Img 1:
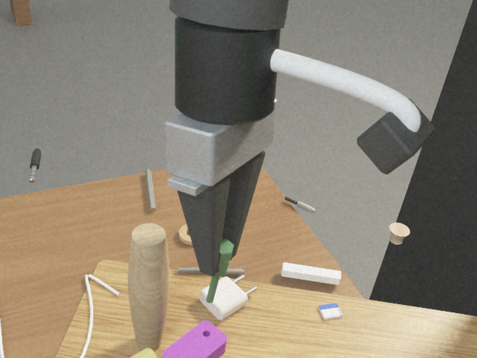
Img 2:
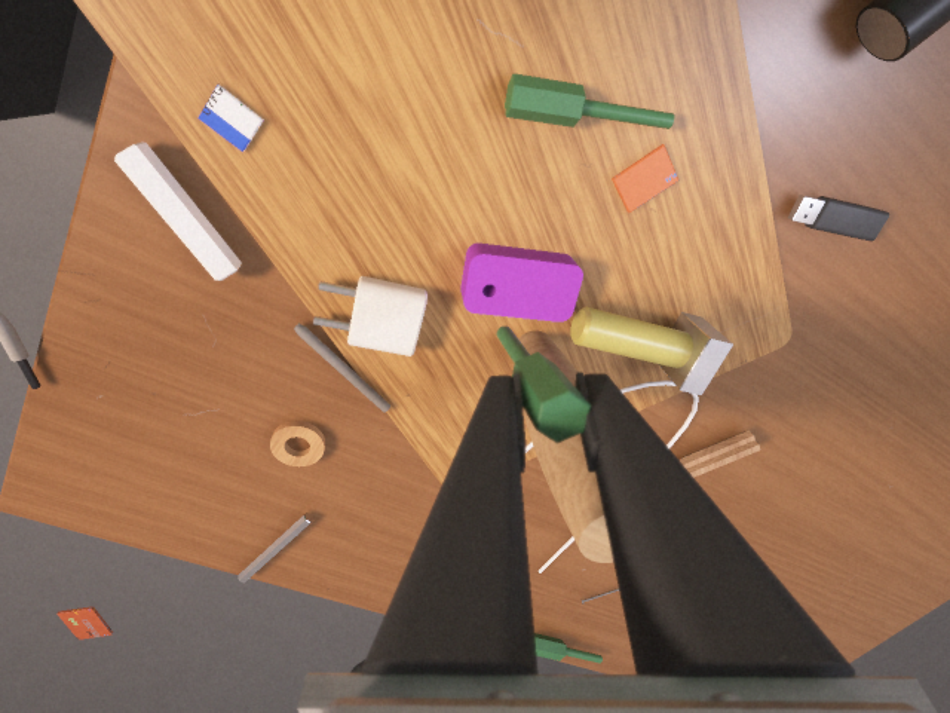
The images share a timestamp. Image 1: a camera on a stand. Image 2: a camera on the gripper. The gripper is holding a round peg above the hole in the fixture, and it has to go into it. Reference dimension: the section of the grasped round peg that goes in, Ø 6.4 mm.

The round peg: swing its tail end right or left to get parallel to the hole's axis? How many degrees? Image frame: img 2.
6 degrees left

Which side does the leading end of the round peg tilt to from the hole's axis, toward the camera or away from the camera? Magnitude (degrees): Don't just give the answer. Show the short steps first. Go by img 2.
Leading end at (504, 333)
50 mm back along its center line: (539, 383)
If it were straight, that would be at (529, 404)
The difference has a component of 14.9 px toward the camera
At about 2.52 px/mm, that's 14.9 / 2.52 = 5.9 mm
Its tail end leans asin(5.9 / 50) = 7° that way, so its leading end points away from the camera
So: 7 degrees away
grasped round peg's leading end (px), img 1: (209, 300)
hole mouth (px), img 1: (206, 333)
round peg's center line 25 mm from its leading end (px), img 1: (214, 283)
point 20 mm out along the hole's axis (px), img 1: (207, 319)
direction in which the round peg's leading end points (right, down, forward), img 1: [-0.18, 0.71, 0.69]
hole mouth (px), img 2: (489, 291)
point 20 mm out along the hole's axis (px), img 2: (495, 308)
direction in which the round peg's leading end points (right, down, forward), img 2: [-0.16, -0.37, 0.91]
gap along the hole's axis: 44.7 mm
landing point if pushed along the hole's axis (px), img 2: (489, 290)
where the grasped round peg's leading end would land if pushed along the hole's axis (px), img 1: (206, 333)

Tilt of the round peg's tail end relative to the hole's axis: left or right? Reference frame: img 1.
right

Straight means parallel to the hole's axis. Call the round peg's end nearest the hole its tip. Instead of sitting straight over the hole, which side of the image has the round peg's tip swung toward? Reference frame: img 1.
Left
